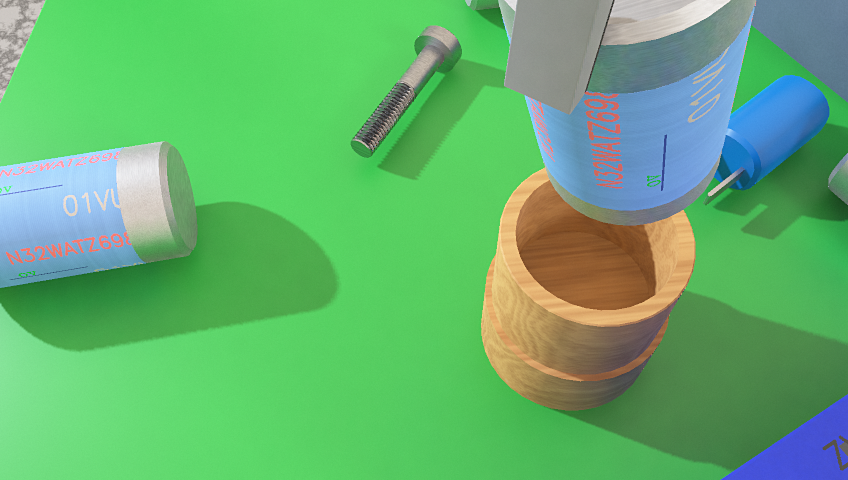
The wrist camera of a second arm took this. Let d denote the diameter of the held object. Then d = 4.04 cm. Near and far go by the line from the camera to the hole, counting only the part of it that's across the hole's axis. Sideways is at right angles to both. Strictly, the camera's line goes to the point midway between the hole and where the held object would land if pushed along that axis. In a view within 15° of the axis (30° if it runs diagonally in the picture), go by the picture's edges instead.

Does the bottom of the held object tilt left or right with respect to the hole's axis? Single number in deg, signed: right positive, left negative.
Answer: 9
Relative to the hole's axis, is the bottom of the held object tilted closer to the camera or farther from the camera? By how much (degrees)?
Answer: Farther, 16°
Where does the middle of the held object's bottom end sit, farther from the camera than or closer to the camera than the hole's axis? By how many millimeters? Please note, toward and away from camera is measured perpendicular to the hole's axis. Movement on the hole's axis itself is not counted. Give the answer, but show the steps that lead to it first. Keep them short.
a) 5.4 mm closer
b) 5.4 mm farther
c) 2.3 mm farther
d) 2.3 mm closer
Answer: Bottom at (629, 148), hole at (596, 236)
Gap along the axis ≈ 32.8 mm
Pushed straight in, it lands at (603, 221)
Its miss has a component of 16.8 px farther from the camera
Scale that way ≈ 3.09 px/mm
Offset = 16.8 / 3.09 = 5.4 mm
=> b
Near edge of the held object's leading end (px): (608, 217)
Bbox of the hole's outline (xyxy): [515, 170, 678, 310]
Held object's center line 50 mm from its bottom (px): (625, 26)
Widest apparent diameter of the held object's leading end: 160 px
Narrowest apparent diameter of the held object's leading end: 139 px
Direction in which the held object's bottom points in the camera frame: [0.26, 0.32, 0.91]
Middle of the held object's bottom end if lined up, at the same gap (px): (621, 164)
